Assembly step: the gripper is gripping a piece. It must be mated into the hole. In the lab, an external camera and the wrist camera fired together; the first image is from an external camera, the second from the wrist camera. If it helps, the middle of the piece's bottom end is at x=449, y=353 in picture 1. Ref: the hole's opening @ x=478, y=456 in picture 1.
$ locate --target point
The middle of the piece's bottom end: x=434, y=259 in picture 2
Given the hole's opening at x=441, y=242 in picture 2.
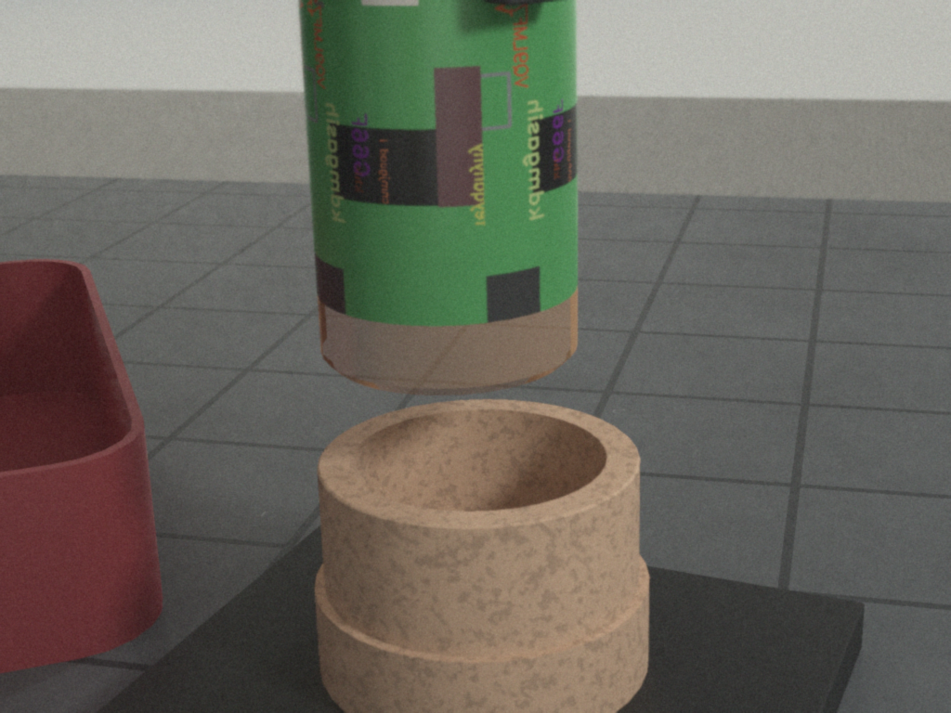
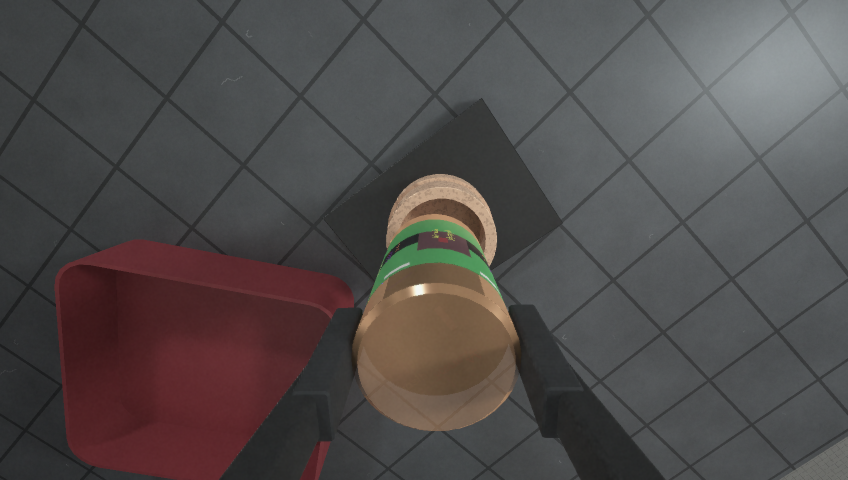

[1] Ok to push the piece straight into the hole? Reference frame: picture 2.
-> Not yet. Shift the piece 4.3 mm right and 2.9 mm to the near side. Then push it straight in.

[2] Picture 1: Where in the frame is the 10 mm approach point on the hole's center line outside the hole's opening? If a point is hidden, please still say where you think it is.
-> x=476, y=407

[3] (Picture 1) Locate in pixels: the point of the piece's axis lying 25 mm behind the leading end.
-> x=445, y=223

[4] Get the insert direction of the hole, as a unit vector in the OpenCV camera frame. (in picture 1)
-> [0.03, 0.94, 0.33]

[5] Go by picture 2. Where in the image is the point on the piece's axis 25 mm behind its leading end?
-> x=434, y=278

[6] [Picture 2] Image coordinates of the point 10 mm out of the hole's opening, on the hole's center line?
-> x=442, y=247

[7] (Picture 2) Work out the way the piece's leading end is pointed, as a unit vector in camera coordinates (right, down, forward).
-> [0.00, -0.28, 0.96]

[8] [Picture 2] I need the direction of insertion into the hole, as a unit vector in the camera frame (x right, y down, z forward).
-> [0.00, -0.28, 0.96]

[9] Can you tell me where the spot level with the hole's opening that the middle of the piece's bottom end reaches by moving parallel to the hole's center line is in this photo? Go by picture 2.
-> x=434, y=247

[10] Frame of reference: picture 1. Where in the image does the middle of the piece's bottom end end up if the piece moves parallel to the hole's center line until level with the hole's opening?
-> x=453, y=452
